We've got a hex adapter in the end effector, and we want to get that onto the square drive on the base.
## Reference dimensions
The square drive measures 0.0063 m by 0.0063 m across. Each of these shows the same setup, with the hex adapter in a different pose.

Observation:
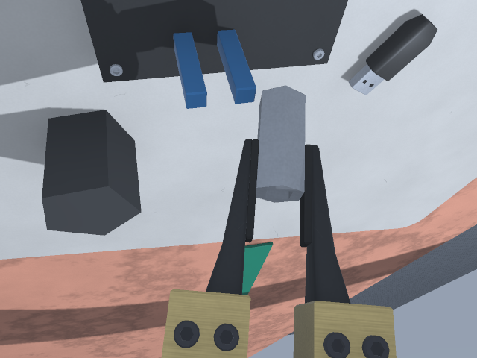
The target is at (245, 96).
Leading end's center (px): (281, 99)
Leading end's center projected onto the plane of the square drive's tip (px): (276, 86)

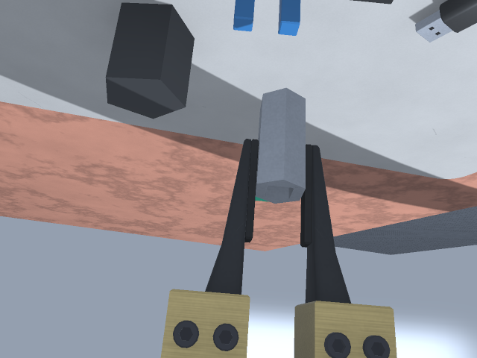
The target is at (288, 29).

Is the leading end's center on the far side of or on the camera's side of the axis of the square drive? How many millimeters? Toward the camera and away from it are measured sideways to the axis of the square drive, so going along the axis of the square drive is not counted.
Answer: 1.5 mm to the camera's side
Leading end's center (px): (282, 103)
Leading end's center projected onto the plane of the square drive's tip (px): (285, 26)

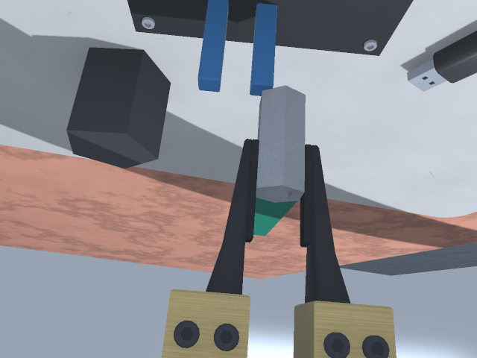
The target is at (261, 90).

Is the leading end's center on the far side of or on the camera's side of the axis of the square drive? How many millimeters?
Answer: 3.6 mm to the far side
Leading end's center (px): (281, 99)
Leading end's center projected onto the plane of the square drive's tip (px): (281, 98)

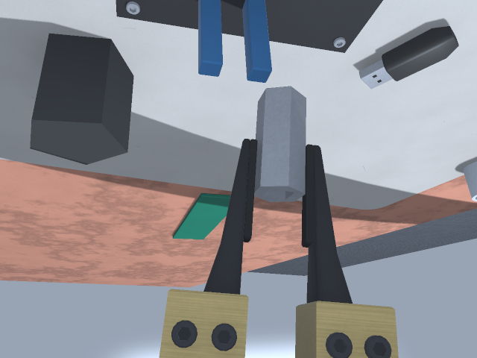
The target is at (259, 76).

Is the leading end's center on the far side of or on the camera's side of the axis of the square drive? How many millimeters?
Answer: 1.1 mm to the far side
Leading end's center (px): (281, 98)
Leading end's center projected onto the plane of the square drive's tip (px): (279, 76)

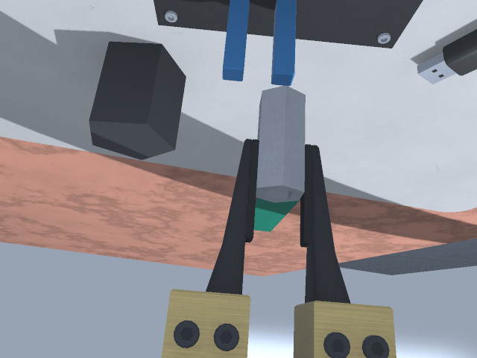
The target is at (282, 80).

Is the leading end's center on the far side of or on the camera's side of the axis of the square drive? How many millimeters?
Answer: 0.0 mm
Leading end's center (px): (281, 99)
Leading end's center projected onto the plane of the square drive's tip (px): (282, 80)

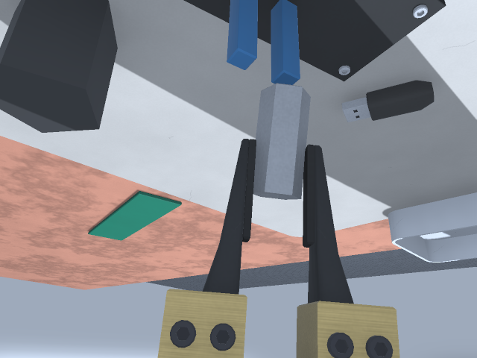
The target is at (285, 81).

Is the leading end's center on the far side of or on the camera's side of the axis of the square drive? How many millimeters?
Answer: 0.1 mm to the far side
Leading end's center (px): (285, 92)
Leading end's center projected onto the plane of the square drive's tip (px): (285, 81)

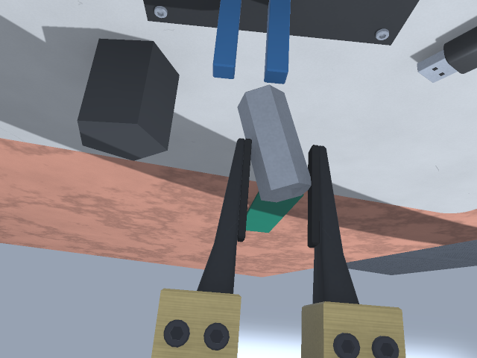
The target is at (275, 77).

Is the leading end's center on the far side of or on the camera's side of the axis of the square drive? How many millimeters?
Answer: 4.1 mm to the far side
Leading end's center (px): (260, 99)
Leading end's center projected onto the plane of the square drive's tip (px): (261, 85)

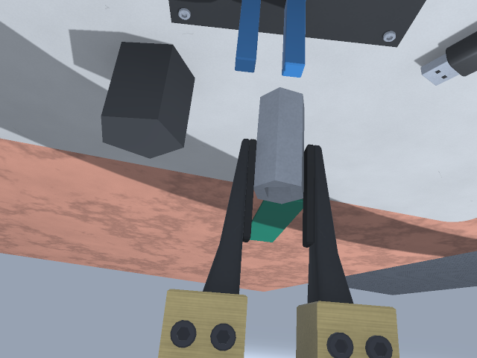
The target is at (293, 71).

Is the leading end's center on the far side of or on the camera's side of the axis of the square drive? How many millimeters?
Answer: 0.3 mm to the camera's side
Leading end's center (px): (282, 102)
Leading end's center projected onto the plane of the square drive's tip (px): (284, 70)
